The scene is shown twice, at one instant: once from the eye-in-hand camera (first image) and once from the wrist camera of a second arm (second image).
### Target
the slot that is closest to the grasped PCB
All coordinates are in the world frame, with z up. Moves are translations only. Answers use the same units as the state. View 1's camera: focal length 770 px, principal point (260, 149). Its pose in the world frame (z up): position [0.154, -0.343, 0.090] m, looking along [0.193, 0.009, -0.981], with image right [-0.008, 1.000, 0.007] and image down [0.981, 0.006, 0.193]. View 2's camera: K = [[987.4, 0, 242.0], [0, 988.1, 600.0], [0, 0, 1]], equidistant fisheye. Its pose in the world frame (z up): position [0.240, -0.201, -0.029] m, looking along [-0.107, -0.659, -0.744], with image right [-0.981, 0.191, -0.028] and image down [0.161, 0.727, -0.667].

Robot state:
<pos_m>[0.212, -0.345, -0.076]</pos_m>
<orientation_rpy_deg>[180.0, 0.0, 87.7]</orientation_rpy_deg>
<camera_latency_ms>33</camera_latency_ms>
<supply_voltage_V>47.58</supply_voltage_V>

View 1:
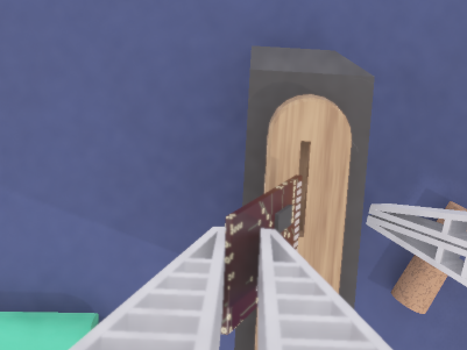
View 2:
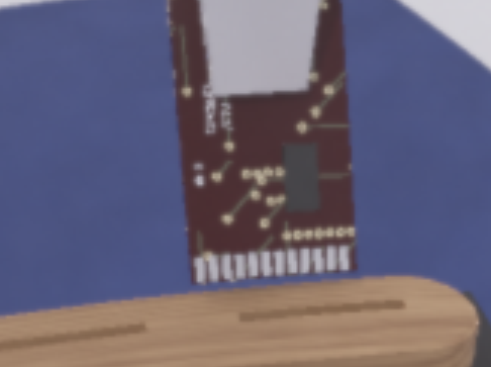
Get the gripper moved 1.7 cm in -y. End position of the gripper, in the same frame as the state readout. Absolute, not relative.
[0.212, -0.362, -0.076]
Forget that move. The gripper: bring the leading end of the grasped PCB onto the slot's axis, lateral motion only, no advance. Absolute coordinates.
[0.205, -0.343, -0.076]
